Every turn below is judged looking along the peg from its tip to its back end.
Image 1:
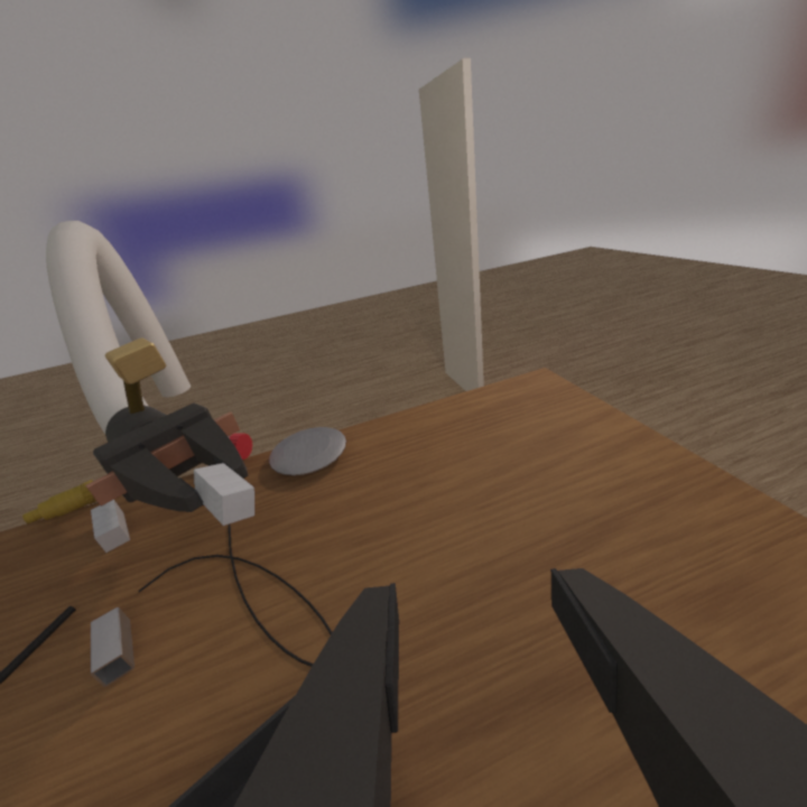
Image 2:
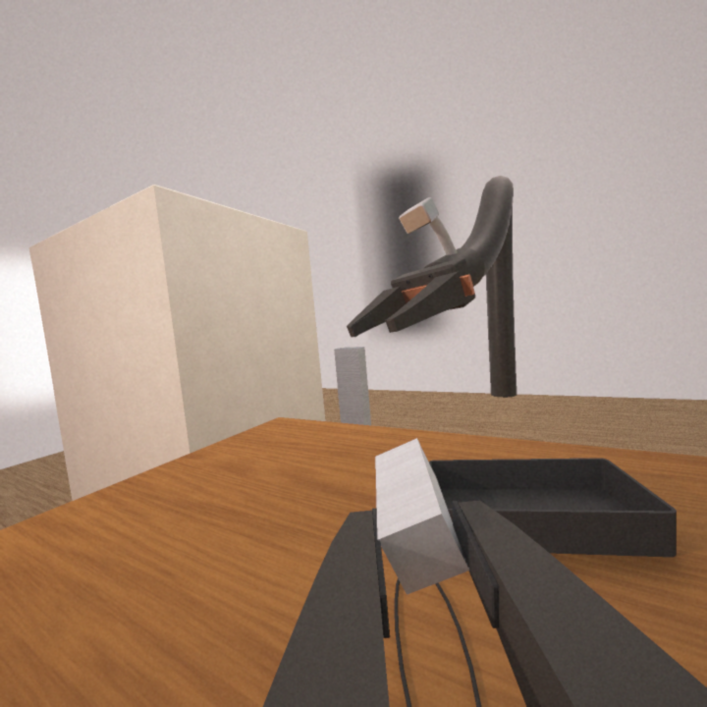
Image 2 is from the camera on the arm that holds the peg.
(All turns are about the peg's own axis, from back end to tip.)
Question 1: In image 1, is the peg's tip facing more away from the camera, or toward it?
toward

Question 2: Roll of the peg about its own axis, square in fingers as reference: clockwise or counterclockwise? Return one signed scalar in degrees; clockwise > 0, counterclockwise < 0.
21.0
